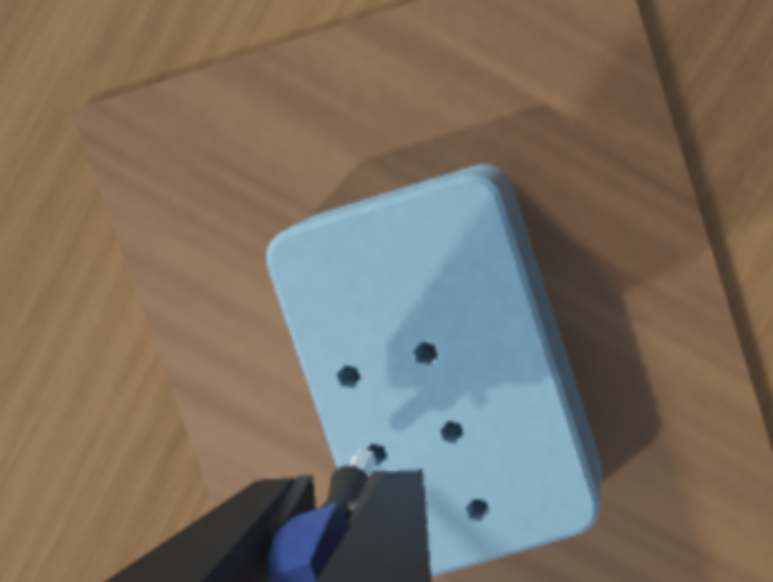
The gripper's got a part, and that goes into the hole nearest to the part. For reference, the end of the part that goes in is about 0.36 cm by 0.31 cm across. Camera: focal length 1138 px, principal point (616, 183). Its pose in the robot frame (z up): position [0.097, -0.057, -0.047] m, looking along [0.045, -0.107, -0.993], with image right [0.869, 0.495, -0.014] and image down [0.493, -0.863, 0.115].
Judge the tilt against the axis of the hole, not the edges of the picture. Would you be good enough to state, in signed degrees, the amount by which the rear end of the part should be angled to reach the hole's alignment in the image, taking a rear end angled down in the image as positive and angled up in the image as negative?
-2.8°

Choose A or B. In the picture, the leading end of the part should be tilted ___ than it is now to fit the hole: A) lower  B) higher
A

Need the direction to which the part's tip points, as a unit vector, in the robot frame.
[-0.06, 0.02, -1.00]

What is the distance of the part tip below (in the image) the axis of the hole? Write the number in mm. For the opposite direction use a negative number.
-1.9

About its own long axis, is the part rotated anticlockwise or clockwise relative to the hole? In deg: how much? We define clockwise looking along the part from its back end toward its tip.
Unclear from this view: somewhere between 7.0 degrees clockwise and 21.0 degrees anticlockwise. I'd look again from closer, or from another side.

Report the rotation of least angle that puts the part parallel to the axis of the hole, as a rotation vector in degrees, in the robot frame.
[-1, -3, 0]

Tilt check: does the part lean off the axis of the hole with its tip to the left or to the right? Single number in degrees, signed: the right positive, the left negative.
-2.3

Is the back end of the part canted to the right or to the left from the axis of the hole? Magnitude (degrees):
Right, 2.3 degrees

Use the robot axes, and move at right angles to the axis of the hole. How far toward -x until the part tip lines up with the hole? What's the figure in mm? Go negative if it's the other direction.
-1.1
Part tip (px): (364, 458)
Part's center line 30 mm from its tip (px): (319, 552)
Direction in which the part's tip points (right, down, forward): [-0.03, -0.16, 0.99]
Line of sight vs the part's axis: 25.1 degrees
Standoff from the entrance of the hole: 6.7 mm
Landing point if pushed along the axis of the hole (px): (374, 444)
